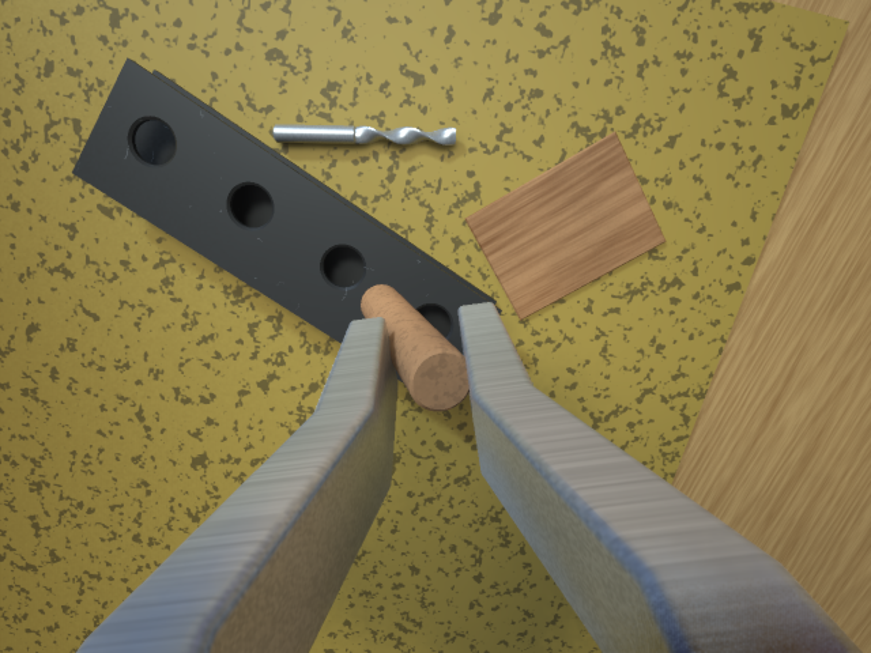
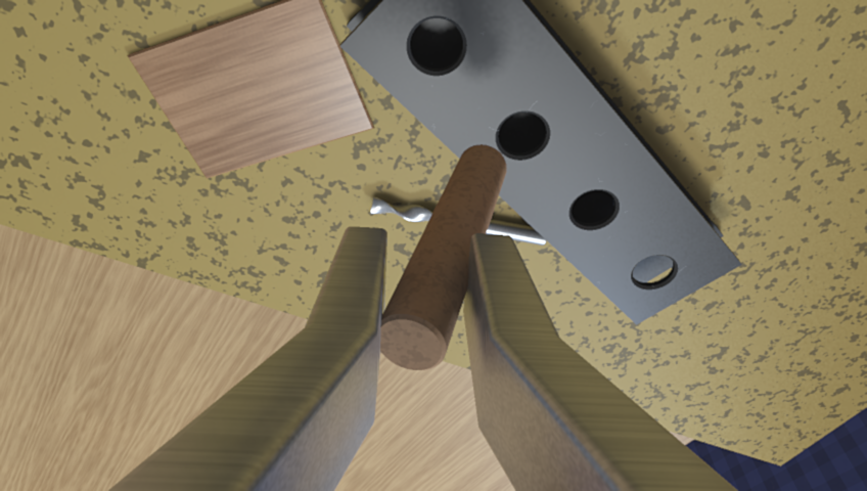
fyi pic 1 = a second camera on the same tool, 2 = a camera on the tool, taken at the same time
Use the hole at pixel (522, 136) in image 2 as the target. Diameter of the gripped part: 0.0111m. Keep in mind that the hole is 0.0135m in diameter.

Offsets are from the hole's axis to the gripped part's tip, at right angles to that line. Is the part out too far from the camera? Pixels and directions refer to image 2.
No
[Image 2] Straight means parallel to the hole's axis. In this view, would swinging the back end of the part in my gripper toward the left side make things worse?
Yes
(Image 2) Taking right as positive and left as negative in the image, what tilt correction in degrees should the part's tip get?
-13.3°
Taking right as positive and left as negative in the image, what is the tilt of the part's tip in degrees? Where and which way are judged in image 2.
13.3°
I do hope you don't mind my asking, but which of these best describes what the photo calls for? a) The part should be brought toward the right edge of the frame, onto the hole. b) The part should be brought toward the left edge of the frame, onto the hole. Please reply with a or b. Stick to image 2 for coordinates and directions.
a
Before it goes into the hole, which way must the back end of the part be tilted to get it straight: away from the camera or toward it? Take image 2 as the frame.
The back end must be tilted 7.6° away from the camera.
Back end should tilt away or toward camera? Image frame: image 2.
away
